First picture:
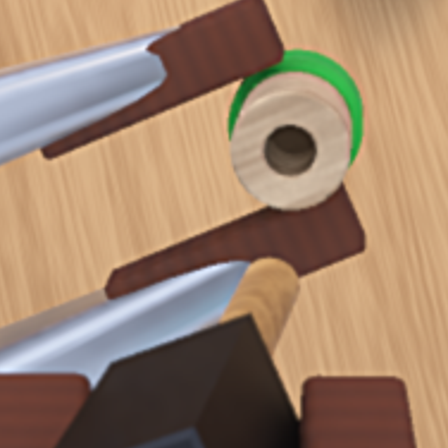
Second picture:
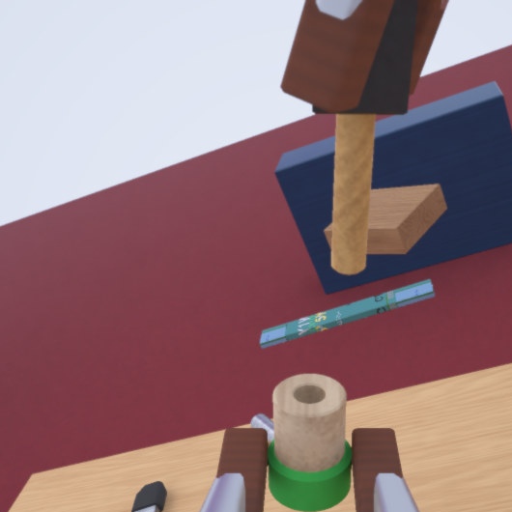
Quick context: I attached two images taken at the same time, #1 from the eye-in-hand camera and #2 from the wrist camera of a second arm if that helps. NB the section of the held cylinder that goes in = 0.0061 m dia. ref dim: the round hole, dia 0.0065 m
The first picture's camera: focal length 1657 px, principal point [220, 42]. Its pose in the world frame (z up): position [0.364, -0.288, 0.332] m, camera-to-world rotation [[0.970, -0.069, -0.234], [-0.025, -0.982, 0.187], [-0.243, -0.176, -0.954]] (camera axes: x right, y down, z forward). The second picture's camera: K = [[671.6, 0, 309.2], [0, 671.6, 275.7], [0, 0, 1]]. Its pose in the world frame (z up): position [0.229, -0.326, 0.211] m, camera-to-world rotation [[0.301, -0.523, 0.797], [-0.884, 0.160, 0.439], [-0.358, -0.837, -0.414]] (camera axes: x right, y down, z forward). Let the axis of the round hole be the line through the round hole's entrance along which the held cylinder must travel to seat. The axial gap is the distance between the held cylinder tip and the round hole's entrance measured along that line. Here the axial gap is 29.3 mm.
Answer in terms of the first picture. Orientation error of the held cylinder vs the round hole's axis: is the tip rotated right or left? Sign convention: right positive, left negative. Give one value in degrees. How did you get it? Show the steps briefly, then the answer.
Tip at [272, 283]
30 mm back along its center line: [213, 404]
If it were straight, that would be at [252, 385]
The difference has a component of 39.0 px left
At about 11.39 px/mm, that's 39.0 / 11.39 = 3.4 mm
Its tail end leans asin(3.4 / 30) = 7° that way, so its tip points right
=> 7

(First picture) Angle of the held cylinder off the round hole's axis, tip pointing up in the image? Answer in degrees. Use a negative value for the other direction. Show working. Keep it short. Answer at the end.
Tip at [272, 283]
30 mm back along its center line: [213, 404]
If it were straight, that would be at [252, 385]
The difference has a component of 21.1 px down in the image
At about 10.97 px/mm, that's 21.1 / 10.97 = 1.9 mm
Its tail end leans asin(1.9 / 30) = 4° that way, so its tip points up in the image
=> 4

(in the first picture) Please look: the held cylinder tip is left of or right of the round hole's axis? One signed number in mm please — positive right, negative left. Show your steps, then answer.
Tip at [272, 283], round hole at [289, 151]
Gap along the axis ≈ 29.3 mm
Pushed straight in, it lands at [285, 212]
Its miss has a component of 3.7 px left
Scale that way ≈ 8.18 px/mm
Offset = 3.7 / 8.18 = 0.5 mm
=> -0.5

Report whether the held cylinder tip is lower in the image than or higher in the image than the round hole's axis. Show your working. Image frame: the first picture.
Tip at [272, 283], round hole at [289, 151]
Gap along the axis ≈ 29.3 mm
Pushed straight in, it lands at [285, 212]
Its miss has a component of 61.6 px down in the image
Scale that way ≈ 8.03 px/mm
Offset = 61.6 / 8.03 = 7.7 mm
=> Lower

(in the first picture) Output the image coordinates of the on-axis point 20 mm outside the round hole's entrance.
[281, 190]

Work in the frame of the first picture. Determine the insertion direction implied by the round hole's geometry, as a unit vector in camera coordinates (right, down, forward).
[0.09, -0.15, 0.98]

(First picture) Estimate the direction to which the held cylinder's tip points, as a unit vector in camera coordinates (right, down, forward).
[0.20, -0.21, 0.96]

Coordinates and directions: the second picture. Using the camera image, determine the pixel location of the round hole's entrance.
[309, 393]

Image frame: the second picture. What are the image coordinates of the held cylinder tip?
[348, 267]

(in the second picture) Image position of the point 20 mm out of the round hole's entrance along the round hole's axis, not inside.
[309, 304]

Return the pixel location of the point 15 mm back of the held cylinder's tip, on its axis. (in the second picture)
[352, 190]

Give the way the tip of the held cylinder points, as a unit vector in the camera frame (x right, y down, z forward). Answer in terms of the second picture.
[-0.01, 0.84, 0.54]

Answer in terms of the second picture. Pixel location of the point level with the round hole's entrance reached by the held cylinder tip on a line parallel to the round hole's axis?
[344, 403]

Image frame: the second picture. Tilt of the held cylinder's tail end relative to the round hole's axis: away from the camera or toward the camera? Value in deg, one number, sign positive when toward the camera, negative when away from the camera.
7

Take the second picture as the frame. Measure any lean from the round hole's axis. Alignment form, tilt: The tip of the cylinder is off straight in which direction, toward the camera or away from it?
The tip is off straight by 7° away from the camera.
